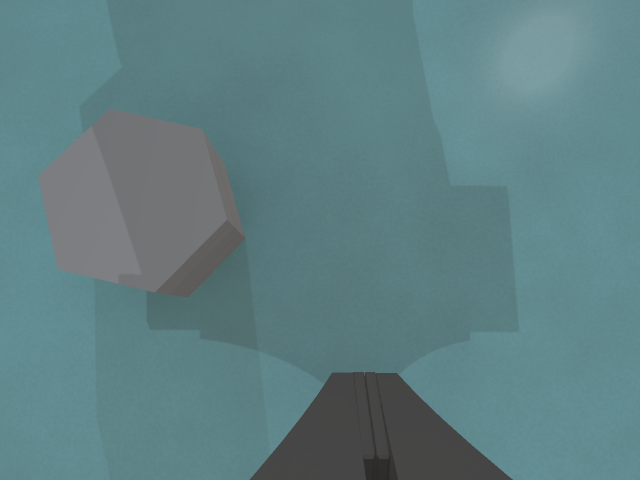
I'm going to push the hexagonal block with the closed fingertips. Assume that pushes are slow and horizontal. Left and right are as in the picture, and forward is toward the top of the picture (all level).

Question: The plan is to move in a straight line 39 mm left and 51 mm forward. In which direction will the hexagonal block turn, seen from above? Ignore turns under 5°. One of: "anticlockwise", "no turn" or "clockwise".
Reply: anticlockwise

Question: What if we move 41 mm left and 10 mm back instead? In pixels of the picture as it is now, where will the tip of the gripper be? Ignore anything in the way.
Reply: (186, 436)

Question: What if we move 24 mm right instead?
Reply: (467, 391)

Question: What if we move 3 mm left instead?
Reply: (350, 391)

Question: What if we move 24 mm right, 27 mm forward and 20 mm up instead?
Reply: (492, 268)
